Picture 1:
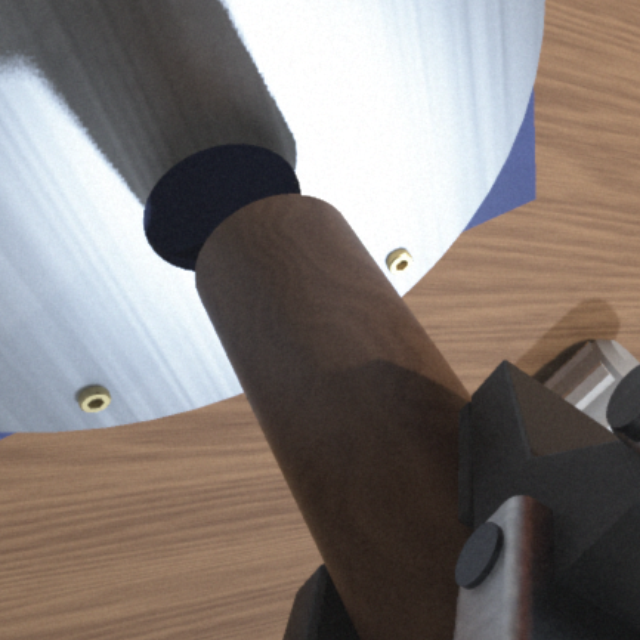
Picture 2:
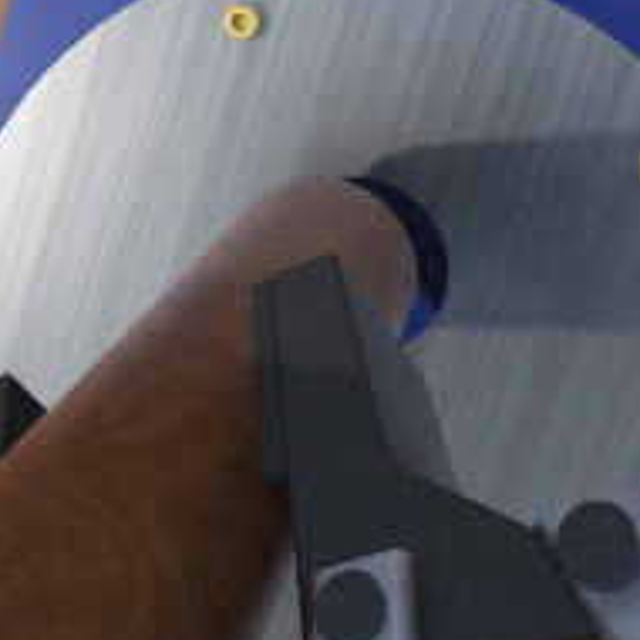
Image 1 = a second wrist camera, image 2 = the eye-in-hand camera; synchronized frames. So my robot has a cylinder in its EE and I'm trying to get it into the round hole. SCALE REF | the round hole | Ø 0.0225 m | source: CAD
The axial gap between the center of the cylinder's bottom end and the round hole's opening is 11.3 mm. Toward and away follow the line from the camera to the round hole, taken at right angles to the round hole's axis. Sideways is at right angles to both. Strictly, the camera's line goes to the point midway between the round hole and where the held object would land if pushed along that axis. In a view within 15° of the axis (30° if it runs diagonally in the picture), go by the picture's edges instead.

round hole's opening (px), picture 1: (225, 211)
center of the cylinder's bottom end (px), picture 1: (277, 263)
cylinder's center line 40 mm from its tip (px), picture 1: (408, 487)
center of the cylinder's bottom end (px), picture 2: (322, 268)
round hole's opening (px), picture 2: (357, 265)
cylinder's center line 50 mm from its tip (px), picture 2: (191, 461)
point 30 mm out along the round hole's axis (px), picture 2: (311, 346)
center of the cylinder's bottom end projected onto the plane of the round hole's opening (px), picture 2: (339, 243)
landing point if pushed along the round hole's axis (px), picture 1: (249, 212)
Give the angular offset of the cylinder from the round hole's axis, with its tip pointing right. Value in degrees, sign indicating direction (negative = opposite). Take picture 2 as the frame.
0
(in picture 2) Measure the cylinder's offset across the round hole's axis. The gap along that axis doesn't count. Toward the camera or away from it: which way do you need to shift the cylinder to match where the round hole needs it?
Away
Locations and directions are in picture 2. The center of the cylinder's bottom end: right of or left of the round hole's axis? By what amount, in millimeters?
left, 3 mm
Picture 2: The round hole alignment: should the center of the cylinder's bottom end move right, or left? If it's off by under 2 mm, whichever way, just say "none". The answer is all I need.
right
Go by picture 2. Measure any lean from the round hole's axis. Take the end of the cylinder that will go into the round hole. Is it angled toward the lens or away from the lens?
Toward the lens
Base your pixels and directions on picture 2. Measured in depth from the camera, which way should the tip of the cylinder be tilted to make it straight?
Away from the camera
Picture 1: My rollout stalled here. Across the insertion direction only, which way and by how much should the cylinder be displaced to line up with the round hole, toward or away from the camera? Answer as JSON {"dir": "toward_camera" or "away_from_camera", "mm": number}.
{"dir": "toward_camera", "mm": 2}
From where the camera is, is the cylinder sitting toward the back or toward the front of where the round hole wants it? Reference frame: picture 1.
back
